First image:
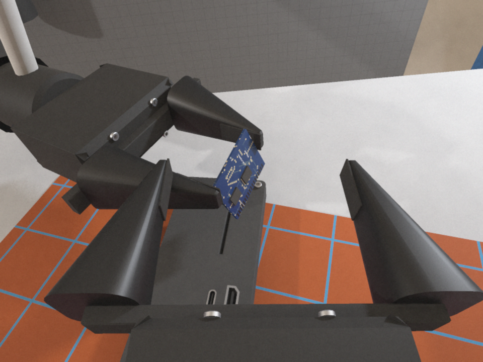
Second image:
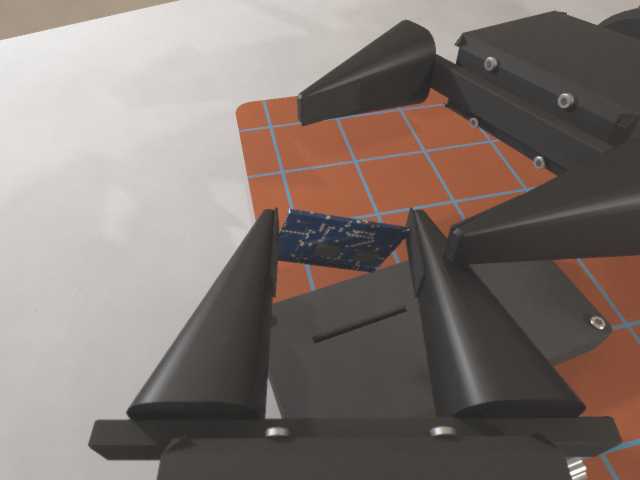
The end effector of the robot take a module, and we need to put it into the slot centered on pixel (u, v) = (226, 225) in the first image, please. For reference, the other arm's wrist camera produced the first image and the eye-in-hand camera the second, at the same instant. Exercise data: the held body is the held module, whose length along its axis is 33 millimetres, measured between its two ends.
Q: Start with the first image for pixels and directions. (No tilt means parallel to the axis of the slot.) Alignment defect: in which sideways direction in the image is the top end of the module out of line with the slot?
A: Left
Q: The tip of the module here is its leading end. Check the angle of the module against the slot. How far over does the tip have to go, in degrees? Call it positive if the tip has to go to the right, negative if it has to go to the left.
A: -18°
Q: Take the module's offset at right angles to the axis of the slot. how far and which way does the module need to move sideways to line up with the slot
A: 18.1 mm left
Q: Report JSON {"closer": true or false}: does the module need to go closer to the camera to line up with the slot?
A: {"closer": true}
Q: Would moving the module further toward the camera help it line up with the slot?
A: Yes
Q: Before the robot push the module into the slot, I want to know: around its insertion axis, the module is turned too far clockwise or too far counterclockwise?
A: Too far clockwise
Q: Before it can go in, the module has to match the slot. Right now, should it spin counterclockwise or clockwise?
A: counterclockwise
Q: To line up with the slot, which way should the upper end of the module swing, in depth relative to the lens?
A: Away from the lens
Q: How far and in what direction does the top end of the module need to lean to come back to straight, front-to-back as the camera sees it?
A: 5° away from the camera
